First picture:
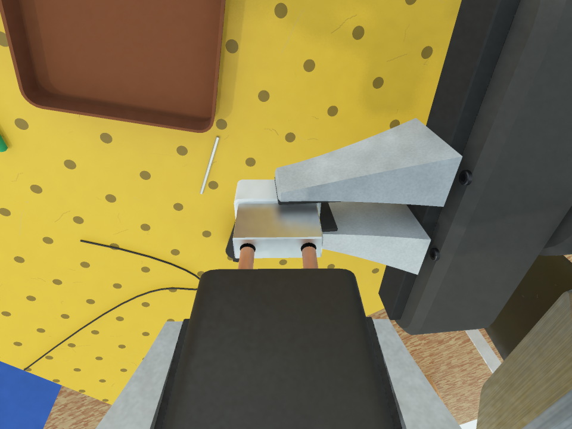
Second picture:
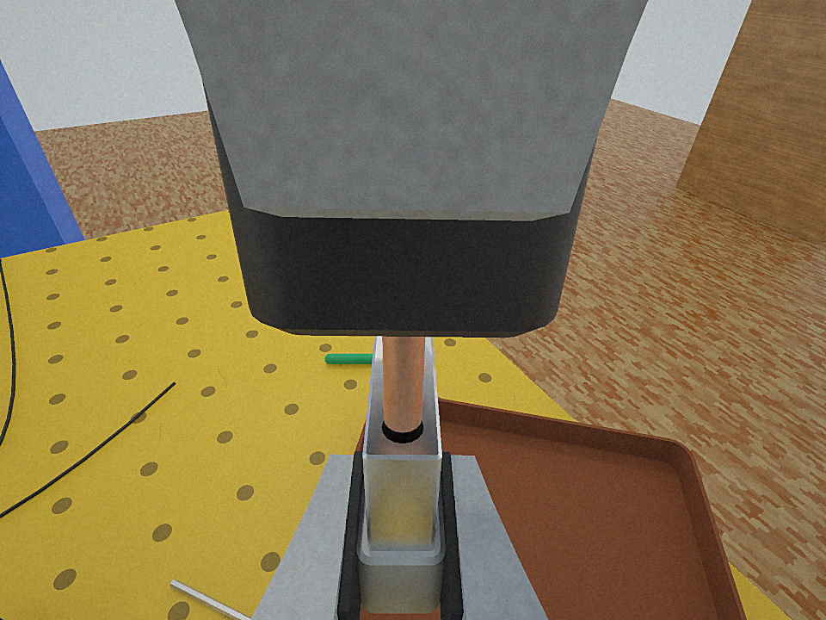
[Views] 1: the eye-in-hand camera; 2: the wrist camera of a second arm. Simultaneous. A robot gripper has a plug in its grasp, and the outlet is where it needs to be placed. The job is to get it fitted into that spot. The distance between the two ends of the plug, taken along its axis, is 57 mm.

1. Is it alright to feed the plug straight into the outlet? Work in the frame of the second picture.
Yes. It's lined up and straight, so guide it straight in.
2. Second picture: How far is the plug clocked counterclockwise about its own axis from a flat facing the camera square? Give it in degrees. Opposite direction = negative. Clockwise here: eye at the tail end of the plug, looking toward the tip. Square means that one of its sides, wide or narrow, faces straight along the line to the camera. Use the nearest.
0
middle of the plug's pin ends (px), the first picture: (278, 250)
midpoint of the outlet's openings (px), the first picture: (278, 248)
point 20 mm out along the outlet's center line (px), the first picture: (278, 300)
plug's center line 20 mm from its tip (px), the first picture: (278, 303)
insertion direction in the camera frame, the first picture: [-0.03, -0.60, 0.80]
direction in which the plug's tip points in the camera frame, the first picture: [-0.02, -0.60, 0.80]
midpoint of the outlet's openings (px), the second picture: (403, 372)
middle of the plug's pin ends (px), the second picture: (403, 367)
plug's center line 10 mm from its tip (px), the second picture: (404, 304)
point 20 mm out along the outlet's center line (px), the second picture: (405, 234)
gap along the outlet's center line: 0.9 mm
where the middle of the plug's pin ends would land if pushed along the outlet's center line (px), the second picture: (403, 372)
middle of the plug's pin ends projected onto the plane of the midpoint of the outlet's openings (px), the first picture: (278, 248)
